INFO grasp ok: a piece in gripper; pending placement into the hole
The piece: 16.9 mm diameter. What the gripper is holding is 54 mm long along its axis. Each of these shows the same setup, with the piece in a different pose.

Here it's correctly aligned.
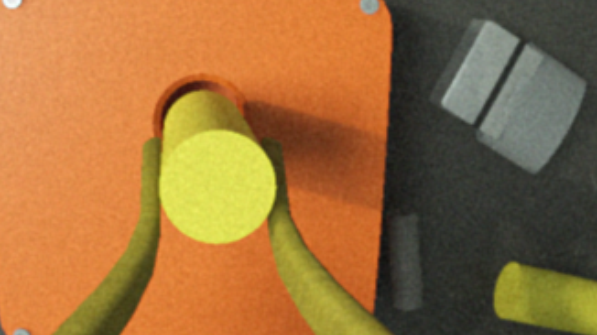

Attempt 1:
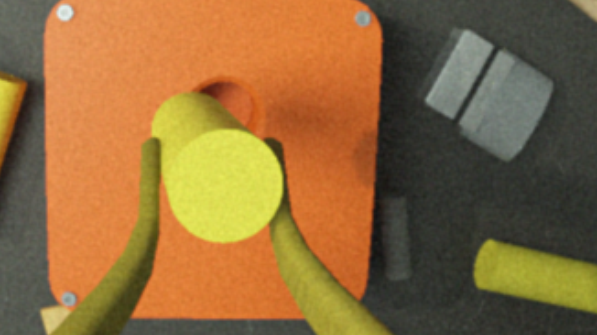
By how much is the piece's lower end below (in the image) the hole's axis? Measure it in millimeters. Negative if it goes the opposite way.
-3.4
